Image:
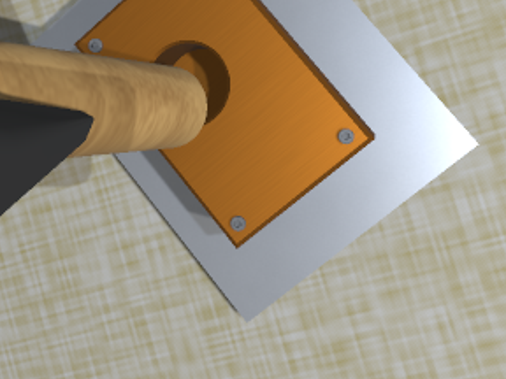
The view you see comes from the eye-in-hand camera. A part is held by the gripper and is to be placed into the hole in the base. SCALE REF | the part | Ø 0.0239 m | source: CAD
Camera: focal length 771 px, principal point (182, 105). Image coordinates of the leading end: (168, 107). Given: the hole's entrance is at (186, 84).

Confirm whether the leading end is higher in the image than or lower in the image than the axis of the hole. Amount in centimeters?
lower, 0.66 cm

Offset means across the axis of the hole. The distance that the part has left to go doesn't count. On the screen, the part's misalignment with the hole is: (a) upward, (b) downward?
(b) downward

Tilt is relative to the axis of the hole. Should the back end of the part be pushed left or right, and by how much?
Right, 9°

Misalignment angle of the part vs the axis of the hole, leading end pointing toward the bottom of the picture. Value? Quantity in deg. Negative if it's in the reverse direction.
1

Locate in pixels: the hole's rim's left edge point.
(146, 84)

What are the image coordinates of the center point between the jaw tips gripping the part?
(27, 96)

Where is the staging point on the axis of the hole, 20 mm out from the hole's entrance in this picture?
(168, 82)

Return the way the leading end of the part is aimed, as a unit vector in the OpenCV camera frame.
[0.39, 0.01, 0.92]

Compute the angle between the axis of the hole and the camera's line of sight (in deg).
14°

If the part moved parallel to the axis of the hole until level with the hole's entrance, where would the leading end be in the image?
(170, 107)
